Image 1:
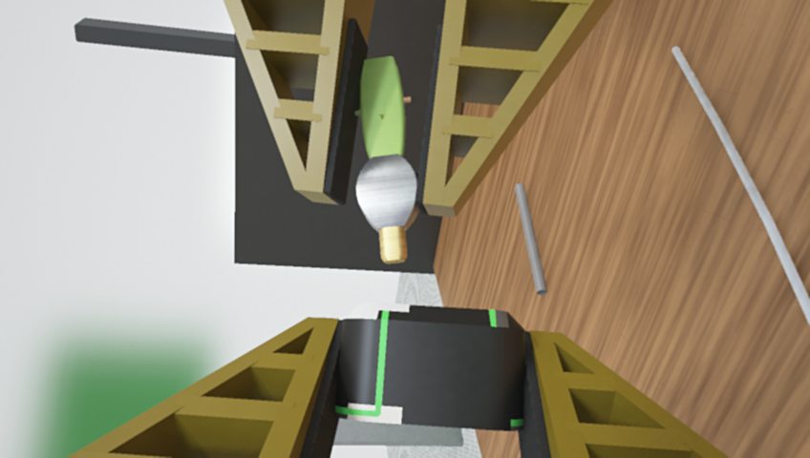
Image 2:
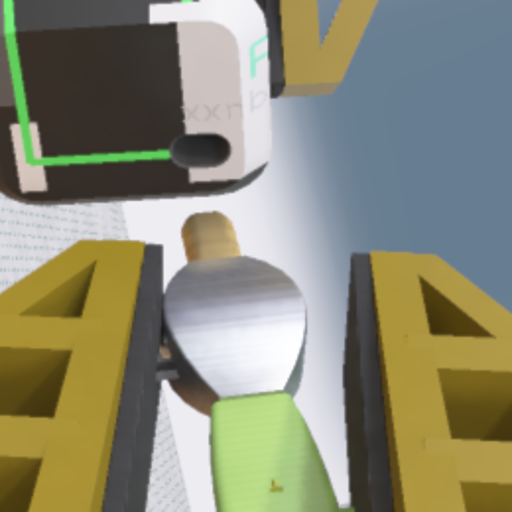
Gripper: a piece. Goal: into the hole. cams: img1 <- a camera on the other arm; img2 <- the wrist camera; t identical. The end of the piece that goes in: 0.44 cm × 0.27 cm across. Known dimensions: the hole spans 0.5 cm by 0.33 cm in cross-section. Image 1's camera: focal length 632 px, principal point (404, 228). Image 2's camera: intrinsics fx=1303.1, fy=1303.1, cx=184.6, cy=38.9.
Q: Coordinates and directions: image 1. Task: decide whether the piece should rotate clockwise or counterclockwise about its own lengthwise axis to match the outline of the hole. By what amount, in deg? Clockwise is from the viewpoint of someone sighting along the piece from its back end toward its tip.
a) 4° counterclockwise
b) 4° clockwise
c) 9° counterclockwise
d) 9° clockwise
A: a

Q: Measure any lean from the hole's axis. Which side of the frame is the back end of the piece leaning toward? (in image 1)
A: Left

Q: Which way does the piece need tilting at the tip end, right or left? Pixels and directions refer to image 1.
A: Left

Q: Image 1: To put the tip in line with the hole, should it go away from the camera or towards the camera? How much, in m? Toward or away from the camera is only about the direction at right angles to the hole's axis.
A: 0.0011 m towards

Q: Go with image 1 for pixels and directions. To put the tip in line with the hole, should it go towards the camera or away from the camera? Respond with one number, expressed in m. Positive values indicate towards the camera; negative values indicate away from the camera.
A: 0.0011

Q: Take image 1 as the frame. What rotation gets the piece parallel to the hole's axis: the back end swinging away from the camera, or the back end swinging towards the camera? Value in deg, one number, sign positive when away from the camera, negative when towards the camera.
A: -6

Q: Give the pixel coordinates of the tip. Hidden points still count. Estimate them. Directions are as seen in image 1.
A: (394, 261)

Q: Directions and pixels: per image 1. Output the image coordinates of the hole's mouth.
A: (391, 311)

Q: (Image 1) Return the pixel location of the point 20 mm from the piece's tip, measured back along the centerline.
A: (385, 152)

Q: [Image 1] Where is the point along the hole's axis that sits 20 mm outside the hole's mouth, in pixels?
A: (399, 192)

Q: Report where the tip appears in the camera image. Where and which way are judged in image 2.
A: (204, 221)

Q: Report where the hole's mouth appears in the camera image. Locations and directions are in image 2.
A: (200, 150)

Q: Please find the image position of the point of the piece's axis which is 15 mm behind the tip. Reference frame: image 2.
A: (240, 363)

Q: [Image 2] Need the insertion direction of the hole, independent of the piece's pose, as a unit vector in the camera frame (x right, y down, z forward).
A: [-0.01, -0.52, 0.86]

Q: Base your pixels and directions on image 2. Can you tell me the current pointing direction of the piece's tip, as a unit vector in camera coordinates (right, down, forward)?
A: [-0.16, -0.58, 0.80]

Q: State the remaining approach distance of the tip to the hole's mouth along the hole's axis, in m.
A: 0.0083 m

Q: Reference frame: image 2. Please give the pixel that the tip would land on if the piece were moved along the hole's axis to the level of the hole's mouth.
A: (203, 161)

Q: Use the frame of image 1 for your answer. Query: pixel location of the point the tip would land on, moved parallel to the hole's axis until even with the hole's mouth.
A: (391, 311)
